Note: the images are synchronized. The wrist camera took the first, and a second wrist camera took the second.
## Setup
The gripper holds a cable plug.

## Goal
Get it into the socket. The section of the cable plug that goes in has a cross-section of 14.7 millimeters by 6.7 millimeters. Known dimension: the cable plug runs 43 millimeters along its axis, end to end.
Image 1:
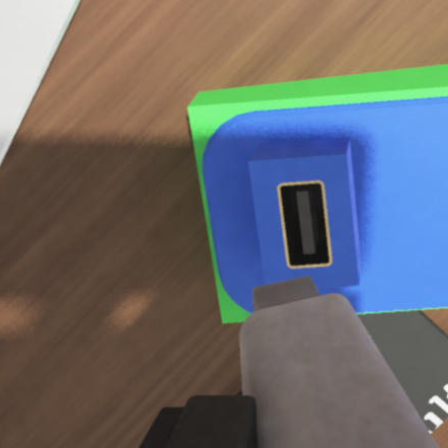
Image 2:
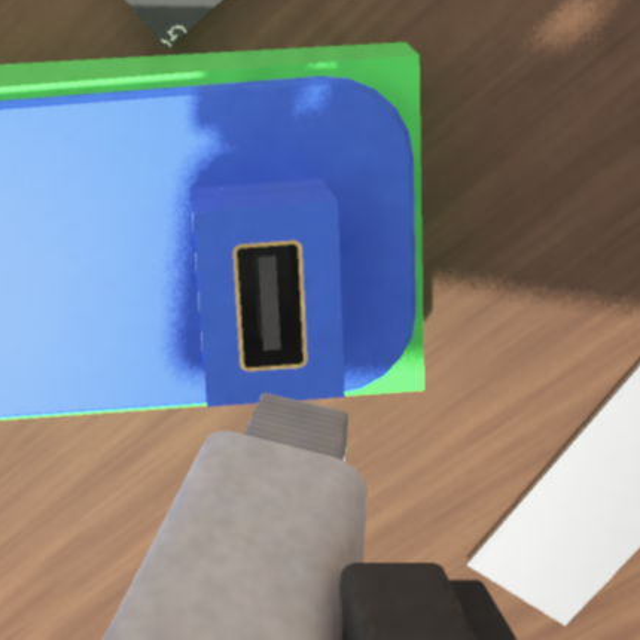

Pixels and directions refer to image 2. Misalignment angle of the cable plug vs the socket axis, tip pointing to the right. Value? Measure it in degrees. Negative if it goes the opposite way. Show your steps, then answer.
Tip at (301, 481)
10 mm back along its center line: (269, 583)
If it were straight, that would be at (328, 584)
The difference has a component of 56.7 px to the left
At about 15.03 px/mm, that's 56.7 / 15.03 = 3.8 mm
Its back end leans asin(3.8 / 10) = 22° that way, so its tip points to the right
So: 22
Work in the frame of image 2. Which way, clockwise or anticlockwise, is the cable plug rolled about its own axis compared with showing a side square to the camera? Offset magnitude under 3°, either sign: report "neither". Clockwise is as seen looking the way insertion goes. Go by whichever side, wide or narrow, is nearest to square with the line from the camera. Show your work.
Across its tip, its midline runs from (260, 470) to (344, 492)
Square to the camera, that would run from (261, 463) to (343, 500)
So it's rolled about 12° anticlockwise
So: anticlockwise
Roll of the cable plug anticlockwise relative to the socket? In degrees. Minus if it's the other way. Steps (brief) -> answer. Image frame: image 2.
Across its tip, its midline runs from (260, 470) to (344, 492)
Matched to the socket, that would run from (260, 472) to (344, 489)
So it's rolled about 4° clockwise
So: -4
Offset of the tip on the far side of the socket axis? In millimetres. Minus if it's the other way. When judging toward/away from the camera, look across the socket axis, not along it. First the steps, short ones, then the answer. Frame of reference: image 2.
Image 2: tip at (301, 481), socket at (270, 306)
Image 1: tip at (284, 339), socket at (305, 225)
Let g be the gap along the axis, d the offset away from image 2's camera, and s the offset to the right in image 2
s ≈ -1.6 mm
In image 2 it looks 13.3 mm out along the axis: 0.45 g + 0.89 d + 0.02 s = 13.3
In image 1 it looks 12.8 mm out along the axis: 0.48 g - 0.74 d + 0.47 s = 12.8
Solving: g = 28.8 mm, d = 0.4 mm
So: 0.4
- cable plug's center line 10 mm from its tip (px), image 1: (305, 399)
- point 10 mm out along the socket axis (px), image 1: (296, 256)
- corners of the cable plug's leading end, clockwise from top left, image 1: (251, 286), (310, 274), (314, 388), (258, 404)
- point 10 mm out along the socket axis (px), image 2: (283, 350)
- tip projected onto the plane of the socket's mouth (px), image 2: (257, 312)
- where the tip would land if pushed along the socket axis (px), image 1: (313, 221)
